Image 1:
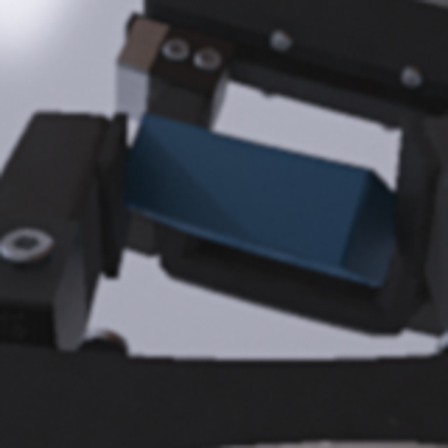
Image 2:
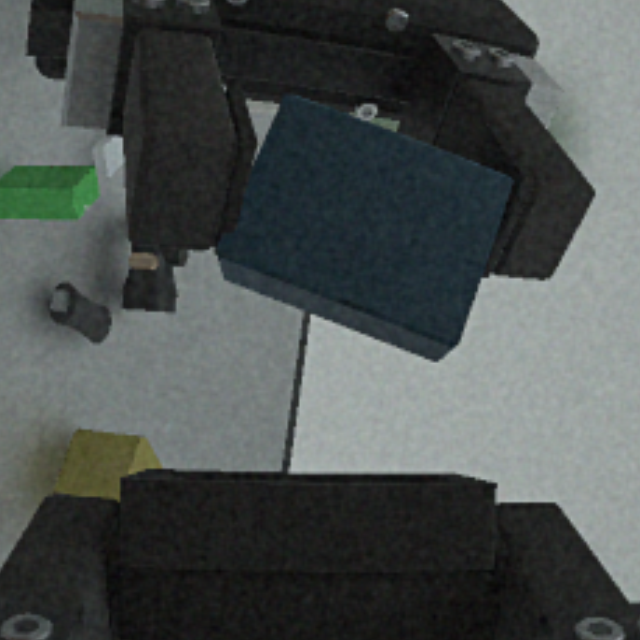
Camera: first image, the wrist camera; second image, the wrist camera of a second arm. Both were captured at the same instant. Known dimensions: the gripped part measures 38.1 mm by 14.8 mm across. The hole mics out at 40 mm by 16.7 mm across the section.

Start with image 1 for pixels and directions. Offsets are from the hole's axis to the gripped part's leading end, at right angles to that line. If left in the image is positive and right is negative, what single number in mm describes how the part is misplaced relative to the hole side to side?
+3.4 mm
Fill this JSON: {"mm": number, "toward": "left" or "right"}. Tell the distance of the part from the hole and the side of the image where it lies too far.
{"mm": 3.4, "toward": "left"}
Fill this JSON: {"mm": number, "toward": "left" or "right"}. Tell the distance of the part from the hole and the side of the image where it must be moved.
{"mm": 3.4, "toward": "right"}
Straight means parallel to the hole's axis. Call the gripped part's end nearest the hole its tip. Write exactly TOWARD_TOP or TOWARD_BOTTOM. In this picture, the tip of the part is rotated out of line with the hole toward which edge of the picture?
TOWARD_BOTTOM
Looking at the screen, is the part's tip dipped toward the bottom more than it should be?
Yes
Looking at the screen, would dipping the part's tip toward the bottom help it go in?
No
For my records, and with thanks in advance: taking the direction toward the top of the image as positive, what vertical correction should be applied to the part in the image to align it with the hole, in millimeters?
-0.9 mm
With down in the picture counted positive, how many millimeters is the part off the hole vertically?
-0.9 mm
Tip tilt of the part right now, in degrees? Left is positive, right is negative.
-21.0°
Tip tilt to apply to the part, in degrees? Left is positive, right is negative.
+21.0°
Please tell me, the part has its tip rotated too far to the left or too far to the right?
Too far to the right.
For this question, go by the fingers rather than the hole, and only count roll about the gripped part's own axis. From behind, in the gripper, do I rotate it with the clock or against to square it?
against
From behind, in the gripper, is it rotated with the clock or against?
with
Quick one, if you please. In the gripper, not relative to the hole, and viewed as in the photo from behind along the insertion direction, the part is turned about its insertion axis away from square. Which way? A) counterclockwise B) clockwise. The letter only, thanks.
B
